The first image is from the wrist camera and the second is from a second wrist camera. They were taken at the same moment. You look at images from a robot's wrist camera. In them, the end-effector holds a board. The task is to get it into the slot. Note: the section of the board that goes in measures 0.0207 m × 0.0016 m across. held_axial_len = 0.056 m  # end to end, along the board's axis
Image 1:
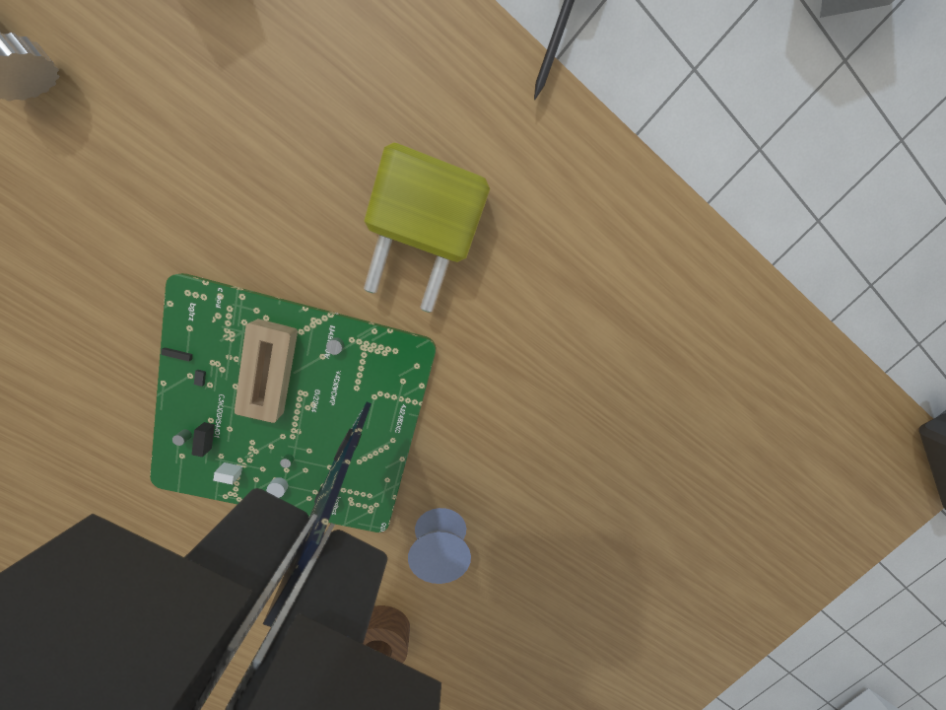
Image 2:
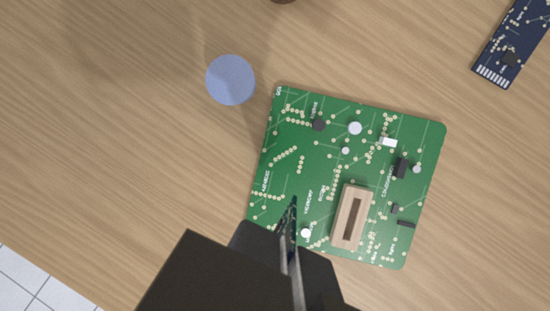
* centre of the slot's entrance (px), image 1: [261, 374]
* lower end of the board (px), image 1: [353, 429]
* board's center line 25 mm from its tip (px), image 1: [333, 479]
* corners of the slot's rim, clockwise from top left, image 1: [260, 341], [272, 344], [262, 406], [250, 404]
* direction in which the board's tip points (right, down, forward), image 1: [-0.08, -0.31, 0.95]
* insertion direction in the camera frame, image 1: [-0.04, -0.29, 0.96]
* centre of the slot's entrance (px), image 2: [351, 219]
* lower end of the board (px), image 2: [284, 214]
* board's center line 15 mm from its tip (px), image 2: [282, 226]
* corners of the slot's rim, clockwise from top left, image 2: [354, 197], [361, 199], [349, 240], [342, 239]
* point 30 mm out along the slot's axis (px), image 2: [367, 245]
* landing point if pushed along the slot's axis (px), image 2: [284, 201]
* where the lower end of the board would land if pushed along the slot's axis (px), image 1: [367, 402]
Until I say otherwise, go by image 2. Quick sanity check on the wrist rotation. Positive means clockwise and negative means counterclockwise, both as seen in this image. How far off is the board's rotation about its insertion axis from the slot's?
15°
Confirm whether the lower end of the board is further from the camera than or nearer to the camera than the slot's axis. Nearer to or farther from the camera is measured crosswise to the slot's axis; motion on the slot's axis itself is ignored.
nearer
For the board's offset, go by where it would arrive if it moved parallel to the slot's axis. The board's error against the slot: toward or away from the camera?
Toward
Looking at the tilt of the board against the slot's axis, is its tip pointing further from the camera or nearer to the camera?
further
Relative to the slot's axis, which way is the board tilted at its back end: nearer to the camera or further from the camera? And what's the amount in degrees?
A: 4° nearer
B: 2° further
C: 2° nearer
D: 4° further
C
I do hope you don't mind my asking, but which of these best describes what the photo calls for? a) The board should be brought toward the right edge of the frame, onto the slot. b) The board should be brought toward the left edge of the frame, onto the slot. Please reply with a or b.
a
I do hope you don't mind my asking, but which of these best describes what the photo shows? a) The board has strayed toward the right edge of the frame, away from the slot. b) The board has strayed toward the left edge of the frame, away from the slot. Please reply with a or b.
b
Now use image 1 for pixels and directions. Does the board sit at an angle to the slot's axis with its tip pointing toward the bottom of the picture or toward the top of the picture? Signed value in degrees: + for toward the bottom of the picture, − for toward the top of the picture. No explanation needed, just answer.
-1
